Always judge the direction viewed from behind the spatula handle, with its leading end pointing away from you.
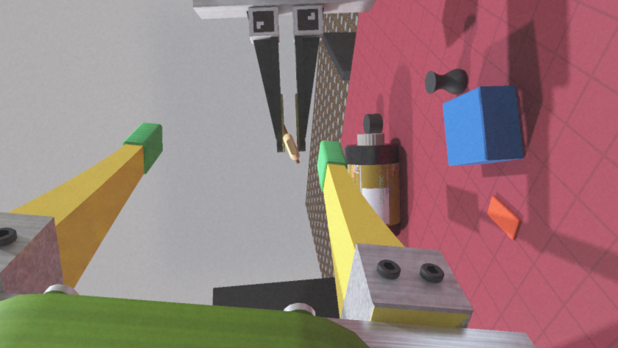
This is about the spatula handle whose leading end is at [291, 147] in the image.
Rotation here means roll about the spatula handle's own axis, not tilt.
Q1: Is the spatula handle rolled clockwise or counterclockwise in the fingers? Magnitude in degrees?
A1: Clockwise, 20°
